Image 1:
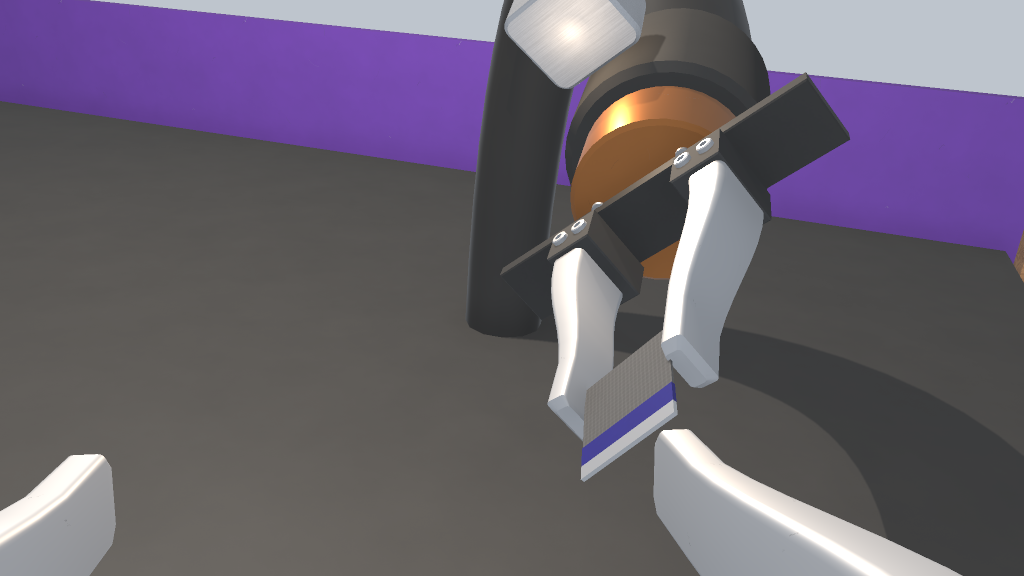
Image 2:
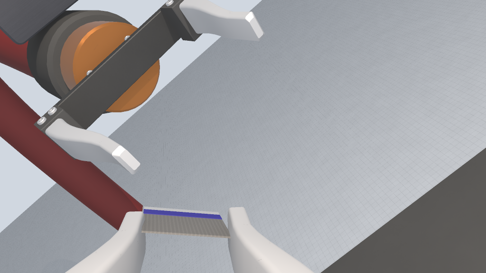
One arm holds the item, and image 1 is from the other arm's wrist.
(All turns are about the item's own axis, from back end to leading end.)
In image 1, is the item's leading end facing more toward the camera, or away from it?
toward

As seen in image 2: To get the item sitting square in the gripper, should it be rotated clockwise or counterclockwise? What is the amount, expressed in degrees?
counterclockwise, 8.3 degrees
